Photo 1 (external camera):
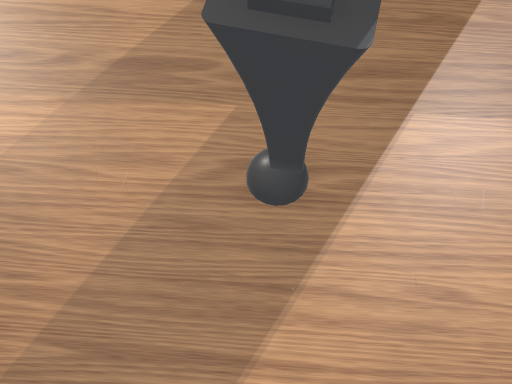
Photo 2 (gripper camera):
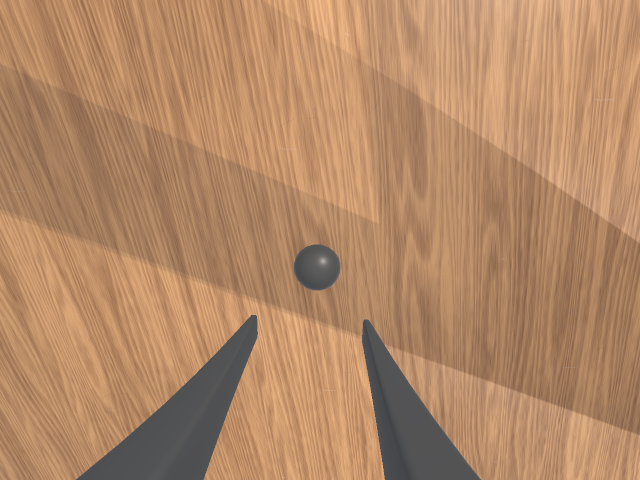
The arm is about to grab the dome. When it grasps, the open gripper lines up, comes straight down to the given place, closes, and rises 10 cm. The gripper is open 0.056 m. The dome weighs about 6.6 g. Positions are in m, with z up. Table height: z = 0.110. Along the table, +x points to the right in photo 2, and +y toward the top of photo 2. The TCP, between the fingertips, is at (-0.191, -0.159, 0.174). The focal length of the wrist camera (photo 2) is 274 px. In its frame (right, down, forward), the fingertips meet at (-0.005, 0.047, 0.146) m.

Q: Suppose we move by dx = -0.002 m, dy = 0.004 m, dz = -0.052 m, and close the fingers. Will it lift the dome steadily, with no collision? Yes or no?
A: No

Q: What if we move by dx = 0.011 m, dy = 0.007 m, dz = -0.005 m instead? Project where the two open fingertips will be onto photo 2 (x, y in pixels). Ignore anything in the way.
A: (278, 309) and (382, 313)

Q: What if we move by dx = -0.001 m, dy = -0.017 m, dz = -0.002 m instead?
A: (258, 350) and (359, 354)

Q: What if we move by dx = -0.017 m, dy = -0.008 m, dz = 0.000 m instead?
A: (227, 337) and (330, 341)

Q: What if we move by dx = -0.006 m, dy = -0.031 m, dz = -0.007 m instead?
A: (254, 364) and (349, 368)

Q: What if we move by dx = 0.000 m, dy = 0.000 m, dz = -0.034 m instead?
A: (270, 295) and (356, 298)

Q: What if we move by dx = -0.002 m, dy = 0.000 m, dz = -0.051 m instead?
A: (273, 284) and (351, 287)
